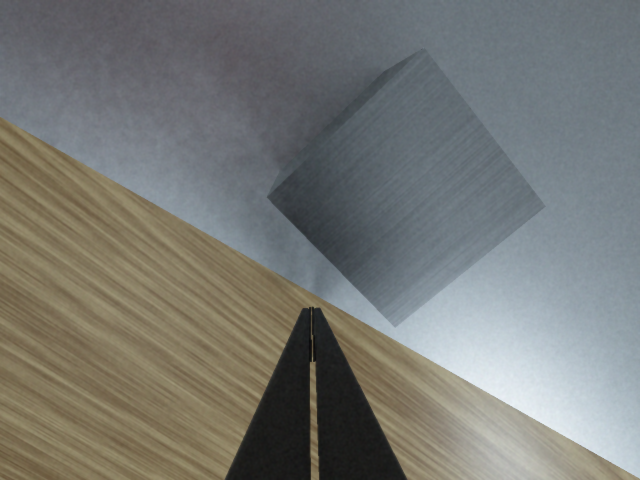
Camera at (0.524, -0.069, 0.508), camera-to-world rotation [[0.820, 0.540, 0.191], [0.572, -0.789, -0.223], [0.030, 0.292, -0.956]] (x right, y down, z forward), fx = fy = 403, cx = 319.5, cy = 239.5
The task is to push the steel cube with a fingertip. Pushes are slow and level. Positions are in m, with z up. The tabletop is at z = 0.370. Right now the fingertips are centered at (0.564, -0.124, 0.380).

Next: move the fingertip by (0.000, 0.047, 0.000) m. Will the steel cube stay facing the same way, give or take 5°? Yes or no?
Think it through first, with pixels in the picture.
The push goes from (311, 317) to (392, 209).
In the picture, it goes mostly up.
The center of mass is at (388, 185). Projected to the push's height, it's at (380, 178).
The push's line passes right of the center of mass.
Pushing up, right of the center of mass, turns it counterclockwise.
Answer: No

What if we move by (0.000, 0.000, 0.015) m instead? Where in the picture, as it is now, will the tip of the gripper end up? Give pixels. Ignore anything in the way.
(312, 339)

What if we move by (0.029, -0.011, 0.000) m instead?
(359, 379)

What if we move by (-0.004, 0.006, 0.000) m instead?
(311, 298)
